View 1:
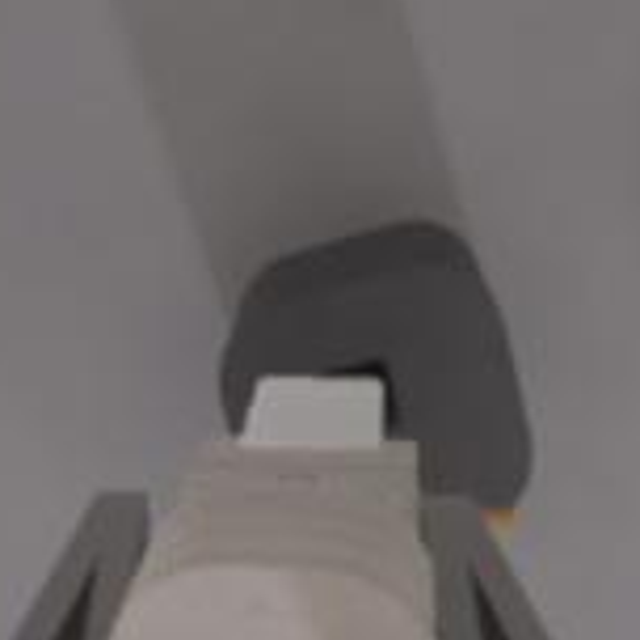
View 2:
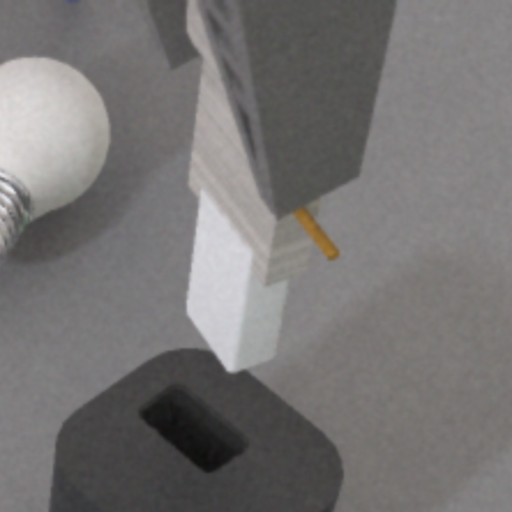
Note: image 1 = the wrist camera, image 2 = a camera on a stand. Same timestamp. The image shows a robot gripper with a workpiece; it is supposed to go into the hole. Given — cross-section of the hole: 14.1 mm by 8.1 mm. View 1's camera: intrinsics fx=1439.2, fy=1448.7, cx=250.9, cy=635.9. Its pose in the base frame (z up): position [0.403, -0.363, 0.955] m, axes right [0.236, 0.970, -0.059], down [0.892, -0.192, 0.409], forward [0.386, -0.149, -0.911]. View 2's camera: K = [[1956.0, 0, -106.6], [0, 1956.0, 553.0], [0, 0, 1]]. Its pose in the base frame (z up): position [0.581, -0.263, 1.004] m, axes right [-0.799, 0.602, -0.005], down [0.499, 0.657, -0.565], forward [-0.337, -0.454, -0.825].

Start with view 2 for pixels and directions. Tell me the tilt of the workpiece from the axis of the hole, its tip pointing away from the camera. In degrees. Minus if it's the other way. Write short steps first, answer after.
Tip at (229, 334)
20 mm back along its center line: (246, 227)
If it were straight, that would be at (251, 229)
The difference has a component of 2.0 px away from the camera
At about 5.77 px/mm, that's 2.0 / 5.77 = 0.3 mm
Its tail end leans asin(0.3 / 20) = 1° that way, so its tip points towards the camera
Answer: -1
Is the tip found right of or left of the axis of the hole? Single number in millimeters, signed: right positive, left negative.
2.3
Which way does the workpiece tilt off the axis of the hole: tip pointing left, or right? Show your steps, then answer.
Tip at (229, 334)
20 mm back along its center line: (246, 227)
If it were straight, that would be at (251, 229)
The difference has a component of 5.5 px left
At about 8.06 px/mm, that's 5.5 / 8.06 = 0.7 mm
Its tail end leans asin(0.7 / 20) = 2° that way, so its tip points right
Answer: Right
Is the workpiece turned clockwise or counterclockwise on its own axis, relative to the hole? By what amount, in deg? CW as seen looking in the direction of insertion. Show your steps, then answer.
Across its tip, its midline runs from (207, 342) to (251, 327)
Matched to the hole, that would run from (212, 347) to (247, 322)
So it's rolled about 17° clockwise
Answer: 17° clockwise
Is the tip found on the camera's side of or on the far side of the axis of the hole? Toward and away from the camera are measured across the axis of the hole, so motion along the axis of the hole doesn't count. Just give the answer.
Far side
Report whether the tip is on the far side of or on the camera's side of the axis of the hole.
Far side
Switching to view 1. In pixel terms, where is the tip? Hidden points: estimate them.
(320, 409)
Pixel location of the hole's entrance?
(335, 406)
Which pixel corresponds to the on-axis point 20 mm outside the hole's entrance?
(333, 456)
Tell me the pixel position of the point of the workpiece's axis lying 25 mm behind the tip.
(306, 486)
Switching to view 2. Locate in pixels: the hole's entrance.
(193, 427)
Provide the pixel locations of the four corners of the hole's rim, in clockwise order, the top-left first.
(137, 412), (178, 383), (250, 443), (209, 473)
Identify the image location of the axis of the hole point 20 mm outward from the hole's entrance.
(211, 333)
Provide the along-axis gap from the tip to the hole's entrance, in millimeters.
16.2
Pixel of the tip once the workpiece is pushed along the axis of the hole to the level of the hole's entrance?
(213, 410)
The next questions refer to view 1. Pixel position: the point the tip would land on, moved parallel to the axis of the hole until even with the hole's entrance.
(322, 372)
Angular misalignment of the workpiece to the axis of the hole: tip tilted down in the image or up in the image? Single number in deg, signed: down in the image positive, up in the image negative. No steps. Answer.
-1
